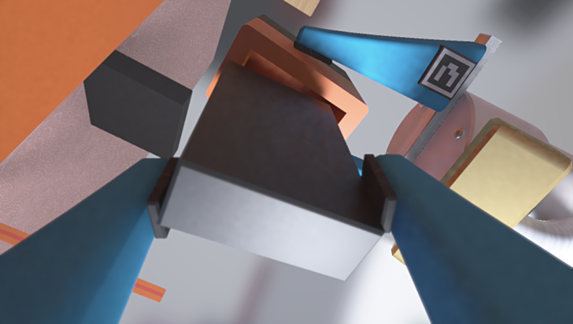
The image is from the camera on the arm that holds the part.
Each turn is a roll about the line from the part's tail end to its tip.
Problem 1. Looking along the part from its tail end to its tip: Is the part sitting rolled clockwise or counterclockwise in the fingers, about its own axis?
Clockwise
